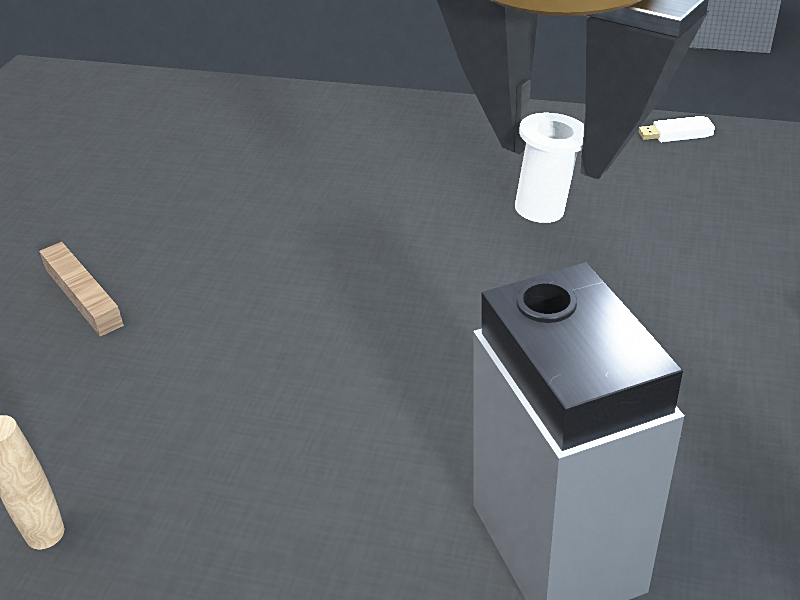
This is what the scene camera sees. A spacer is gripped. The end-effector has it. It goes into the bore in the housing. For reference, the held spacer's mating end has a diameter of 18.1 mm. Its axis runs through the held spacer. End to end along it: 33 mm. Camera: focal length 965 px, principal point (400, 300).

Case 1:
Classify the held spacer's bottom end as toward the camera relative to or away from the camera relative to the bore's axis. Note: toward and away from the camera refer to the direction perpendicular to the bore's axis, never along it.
away
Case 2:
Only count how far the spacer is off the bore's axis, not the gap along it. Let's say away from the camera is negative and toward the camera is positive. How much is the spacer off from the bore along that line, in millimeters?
-4.6 mm
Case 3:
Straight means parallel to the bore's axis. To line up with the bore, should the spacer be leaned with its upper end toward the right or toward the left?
Its upper end should be leaned toward the left.
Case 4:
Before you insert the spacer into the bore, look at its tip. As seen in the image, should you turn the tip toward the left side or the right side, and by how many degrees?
The right side, 7 degrees
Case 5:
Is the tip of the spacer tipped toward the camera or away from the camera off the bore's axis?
toward
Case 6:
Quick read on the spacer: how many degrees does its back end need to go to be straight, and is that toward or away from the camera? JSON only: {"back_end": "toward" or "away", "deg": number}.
{"back_end": "toward", "deg": 2}
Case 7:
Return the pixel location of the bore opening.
(546, 298)
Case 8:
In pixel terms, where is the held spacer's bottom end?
(539, 208)
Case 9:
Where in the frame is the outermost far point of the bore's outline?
(547, 283)
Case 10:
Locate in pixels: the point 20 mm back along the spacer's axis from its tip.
(548, 161)
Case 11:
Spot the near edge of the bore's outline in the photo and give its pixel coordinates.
(546, 313)
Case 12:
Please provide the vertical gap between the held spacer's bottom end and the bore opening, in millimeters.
38.8 mm
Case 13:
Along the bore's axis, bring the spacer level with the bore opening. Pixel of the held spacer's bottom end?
(535, 290)
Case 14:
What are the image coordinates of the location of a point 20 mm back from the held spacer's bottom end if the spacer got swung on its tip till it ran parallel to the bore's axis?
(541, 161)
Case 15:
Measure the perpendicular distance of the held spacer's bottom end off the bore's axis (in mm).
6.6 mm
